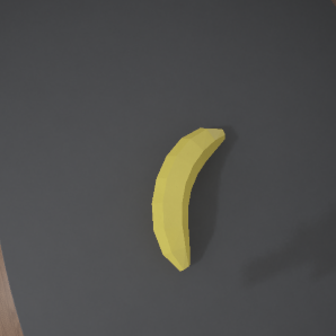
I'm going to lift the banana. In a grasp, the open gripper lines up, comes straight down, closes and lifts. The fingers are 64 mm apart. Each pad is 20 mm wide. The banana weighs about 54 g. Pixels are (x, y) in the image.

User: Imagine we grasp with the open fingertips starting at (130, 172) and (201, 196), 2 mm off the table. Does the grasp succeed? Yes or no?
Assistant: Yes
